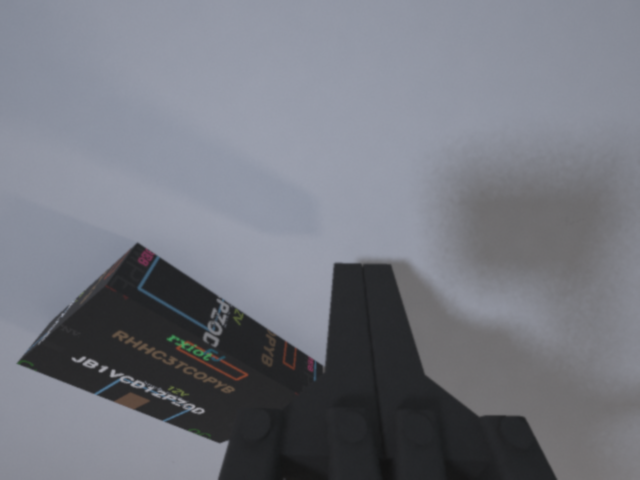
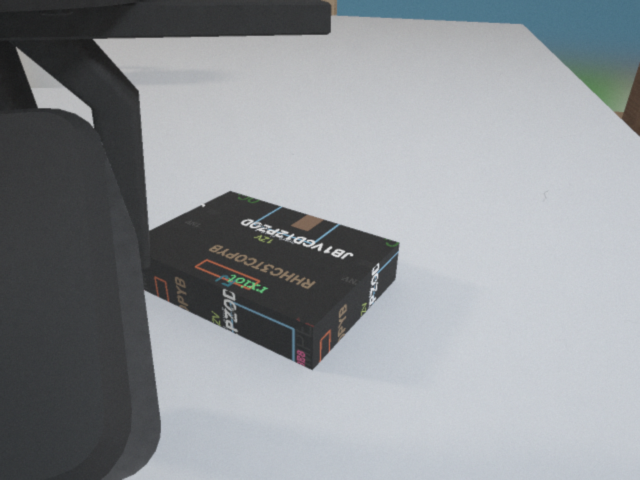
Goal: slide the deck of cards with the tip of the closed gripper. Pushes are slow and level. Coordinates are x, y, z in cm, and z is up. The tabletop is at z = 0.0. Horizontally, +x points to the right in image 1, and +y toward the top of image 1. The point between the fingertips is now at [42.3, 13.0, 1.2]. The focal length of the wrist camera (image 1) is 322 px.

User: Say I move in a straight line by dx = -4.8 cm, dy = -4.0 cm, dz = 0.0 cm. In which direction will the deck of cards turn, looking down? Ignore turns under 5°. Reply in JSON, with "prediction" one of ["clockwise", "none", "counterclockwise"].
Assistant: {"prediction": "none"}
